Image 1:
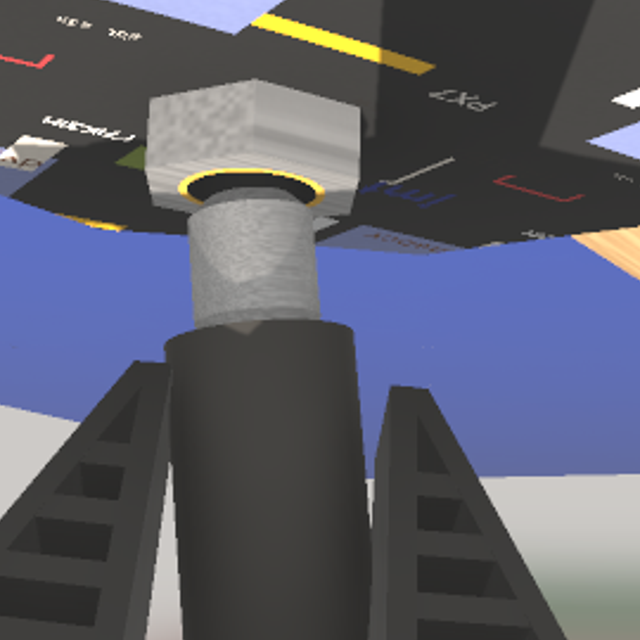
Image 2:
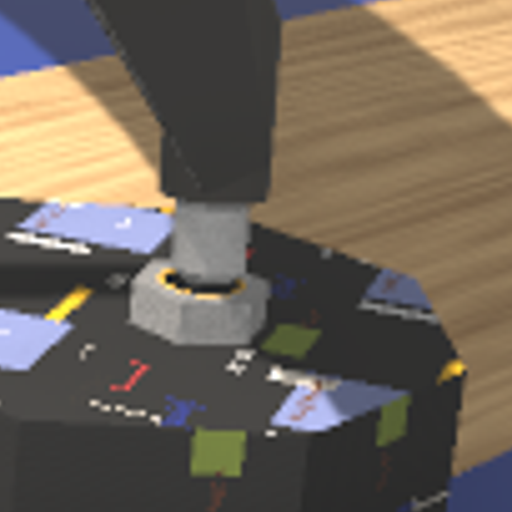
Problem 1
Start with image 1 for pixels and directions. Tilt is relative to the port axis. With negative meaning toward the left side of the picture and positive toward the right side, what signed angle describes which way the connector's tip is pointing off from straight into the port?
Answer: -7°

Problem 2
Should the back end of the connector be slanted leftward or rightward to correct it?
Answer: It should be slanted leftward.

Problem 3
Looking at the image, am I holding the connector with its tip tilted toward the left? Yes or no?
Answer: Yes
